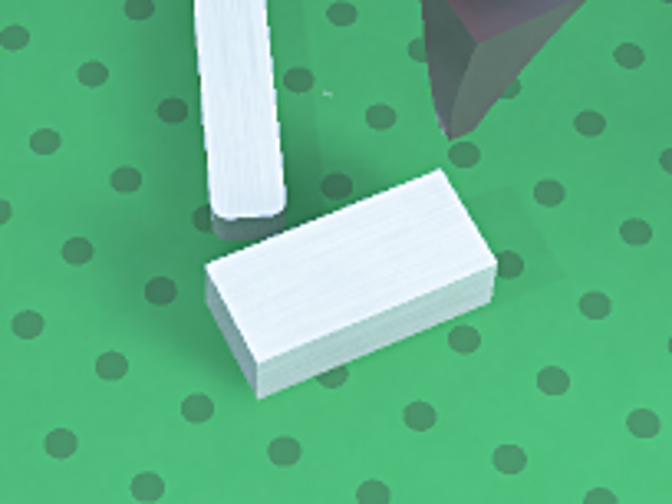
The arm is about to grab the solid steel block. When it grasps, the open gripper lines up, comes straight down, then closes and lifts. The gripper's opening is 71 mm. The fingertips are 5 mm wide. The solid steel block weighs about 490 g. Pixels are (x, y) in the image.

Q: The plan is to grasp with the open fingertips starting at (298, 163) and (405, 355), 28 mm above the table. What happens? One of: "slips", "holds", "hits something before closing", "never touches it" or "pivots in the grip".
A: never touches it
